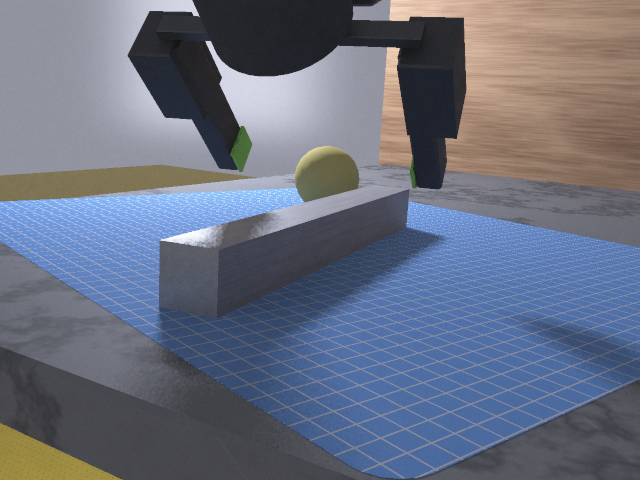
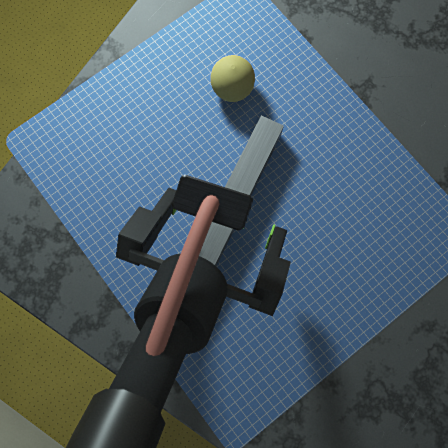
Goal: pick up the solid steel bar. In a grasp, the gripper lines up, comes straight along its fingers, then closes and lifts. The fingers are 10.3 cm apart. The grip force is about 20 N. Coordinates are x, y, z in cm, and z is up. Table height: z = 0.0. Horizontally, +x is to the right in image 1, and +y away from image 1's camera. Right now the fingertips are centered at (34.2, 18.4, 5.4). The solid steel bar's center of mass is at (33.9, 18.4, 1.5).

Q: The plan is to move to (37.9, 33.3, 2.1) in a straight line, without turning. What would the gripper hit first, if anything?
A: The ball

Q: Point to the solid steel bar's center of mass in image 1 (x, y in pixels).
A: (318, 231)
